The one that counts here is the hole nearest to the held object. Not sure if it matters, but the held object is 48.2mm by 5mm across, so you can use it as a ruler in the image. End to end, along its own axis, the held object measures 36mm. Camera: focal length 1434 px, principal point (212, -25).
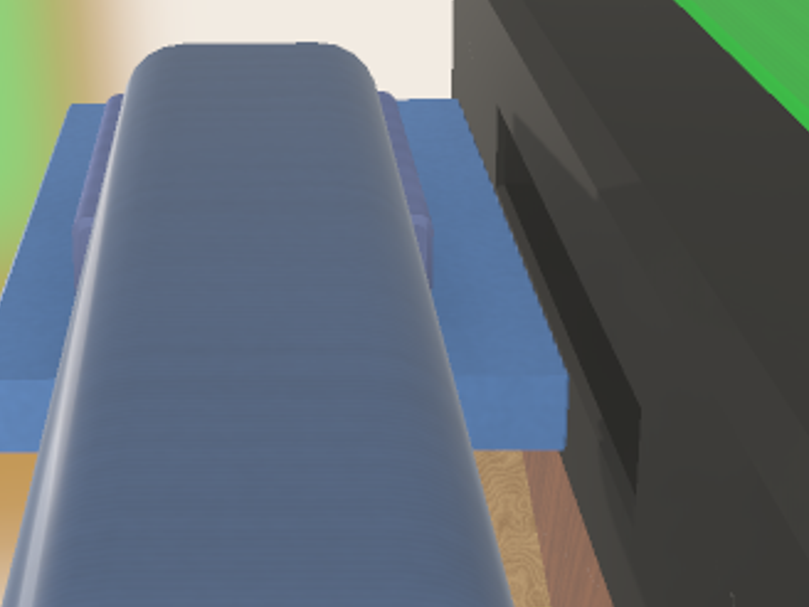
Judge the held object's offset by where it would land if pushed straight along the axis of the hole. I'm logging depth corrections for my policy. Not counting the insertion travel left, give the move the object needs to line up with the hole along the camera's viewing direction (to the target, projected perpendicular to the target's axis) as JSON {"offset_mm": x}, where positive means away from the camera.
{"offset_mm": 2}

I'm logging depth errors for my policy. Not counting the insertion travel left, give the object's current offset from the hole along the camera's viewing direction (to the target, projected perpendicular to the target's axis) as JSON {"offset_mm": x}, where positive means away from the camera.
{"offset_mm": -2}

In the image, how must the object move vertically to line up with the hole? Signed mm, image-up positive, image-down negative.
-3 mm

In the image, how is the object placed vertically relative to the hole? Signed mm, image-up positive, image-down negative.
+3 mm

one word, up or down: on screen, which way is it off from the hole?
up
